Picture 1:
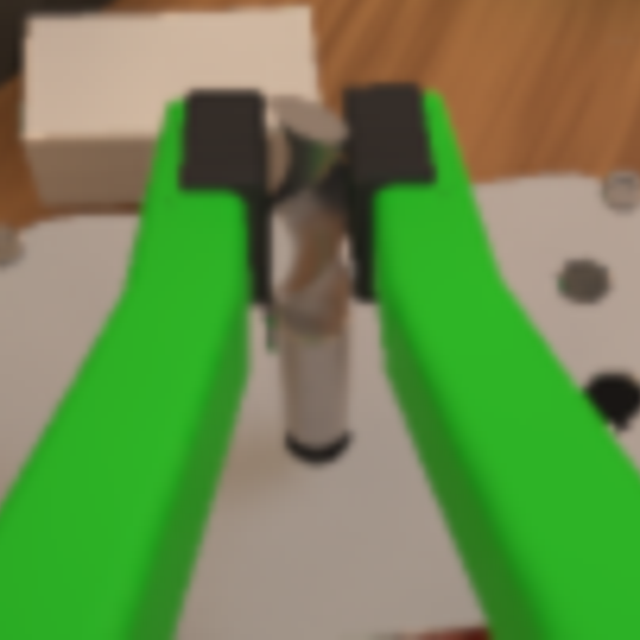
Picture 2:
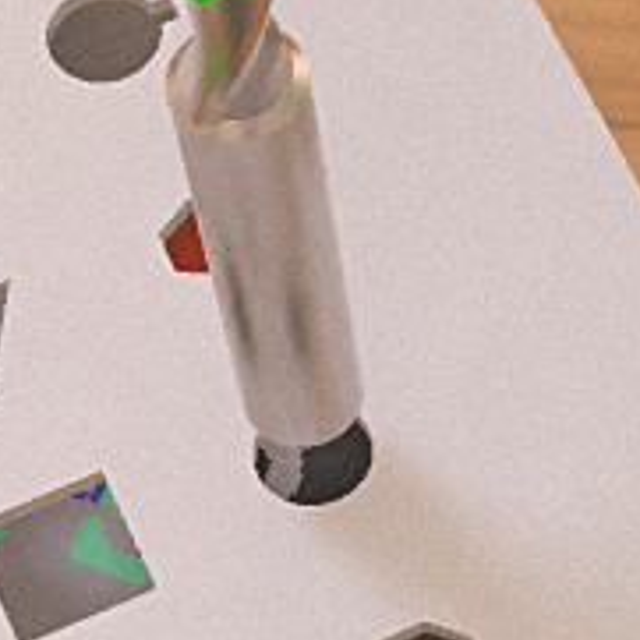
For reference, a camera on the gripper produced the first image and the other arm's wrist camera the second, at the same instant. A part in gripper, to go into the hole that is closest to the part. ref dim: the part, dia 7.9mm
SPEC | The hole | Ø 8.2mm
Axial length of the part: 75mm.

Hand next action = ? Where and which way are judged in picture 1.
It's lined up and straight, so guide it straight in.
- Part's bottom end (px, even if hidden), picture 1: (316, 420)
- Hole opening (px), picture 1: (317, 437)
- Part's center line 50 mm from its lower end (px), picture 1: (310, 244)
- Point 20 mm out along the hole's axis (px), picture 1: (314, 380)
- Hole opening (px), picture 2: (313, 451)
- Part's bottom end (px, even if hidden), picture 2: (304, 400)
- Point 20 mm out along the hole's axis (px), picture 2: (278, 284)
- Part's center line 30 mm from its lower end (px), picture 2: (244, 113)
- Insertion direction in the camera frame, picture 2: [0.01, 0.32, 0.95]
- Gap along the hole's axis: 6.6 mm
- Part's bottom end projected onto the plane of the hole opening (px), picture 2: (314, 451)
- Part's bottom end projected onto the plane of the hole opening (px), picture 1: (317, 437)
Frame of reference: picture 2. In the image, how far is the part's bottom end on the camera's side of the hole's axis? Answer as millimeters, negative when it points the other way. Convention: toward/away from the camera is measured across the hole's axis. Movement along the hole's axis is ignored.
0.0
